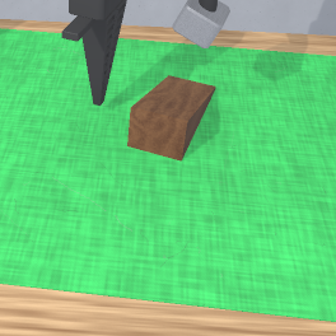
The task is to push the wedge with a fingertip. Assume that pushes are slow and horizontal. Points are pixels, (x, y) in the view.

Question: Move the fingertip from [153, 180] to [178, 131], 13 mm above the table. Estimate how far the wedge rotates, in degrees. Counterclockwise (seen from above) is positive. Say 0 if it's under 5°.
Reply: 6

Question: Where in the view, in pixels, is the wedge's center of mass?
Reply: [170, 113]

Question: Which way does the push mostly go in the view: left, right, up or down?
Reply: up
